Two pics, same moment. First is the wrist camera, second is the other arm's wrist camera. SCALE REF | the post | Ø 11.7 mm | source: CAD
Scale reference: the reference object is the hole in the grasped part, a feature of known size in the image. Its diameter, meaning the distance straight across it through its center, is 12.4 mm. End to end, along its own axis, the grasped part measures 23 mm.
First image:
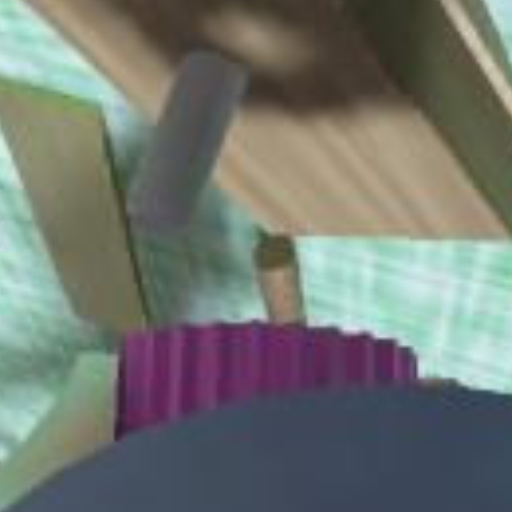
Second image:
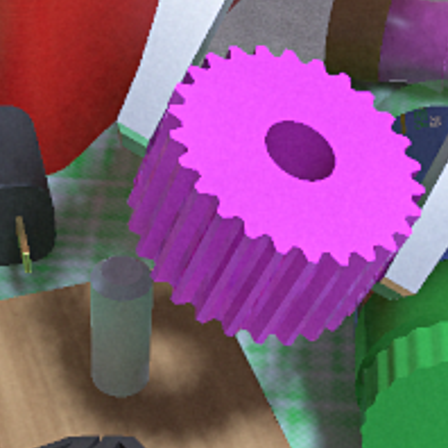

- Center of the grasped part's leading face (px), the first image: (260, 356)
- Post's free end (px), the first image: (154, 224)
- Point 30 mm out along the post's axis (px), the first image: (88, 391)
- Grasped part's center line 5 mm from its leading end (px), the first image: (260, 387)
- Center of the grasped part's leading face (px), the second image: (249, 237)
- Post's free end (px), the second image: (122, 270)
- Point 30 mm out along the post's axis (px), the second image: (123, 141)
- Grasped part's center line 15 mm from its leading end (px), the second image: (282, 182)
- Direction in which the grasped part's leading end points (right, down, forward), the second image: [-0.37, 0.46, 0.81]
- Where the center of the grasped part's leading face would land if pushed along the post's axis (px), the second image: (242, 299)
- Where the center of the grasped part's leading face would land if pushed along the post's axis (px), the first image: (292, 266)
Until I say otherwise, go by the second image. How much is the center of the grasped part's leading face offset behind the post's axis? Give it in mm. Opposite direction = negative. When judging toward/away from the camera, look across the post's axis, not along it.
-5
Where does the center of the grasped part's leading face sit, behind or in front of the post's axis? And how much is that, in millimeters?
5 mm in front
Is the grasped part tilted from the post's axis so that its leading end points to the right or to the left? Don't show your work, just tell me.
Left
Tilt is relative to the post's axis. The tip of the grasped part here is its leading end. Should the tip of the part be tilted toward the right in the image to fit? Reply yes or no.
yes
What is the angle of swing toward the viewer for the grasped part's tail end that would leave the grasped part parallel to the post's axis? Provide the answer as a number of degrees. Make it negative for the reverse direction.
-6
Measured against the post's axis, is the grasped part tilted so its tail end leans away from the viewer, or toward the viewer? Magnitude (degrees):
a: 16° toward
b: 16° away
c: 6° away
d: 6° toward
d
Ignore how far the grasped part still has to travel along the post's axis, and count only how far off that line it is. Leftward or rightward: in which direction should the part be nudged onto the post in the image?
Leftward
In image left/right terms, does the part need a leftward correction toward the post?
Yes
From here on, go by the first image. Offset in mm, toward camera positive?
2 mm
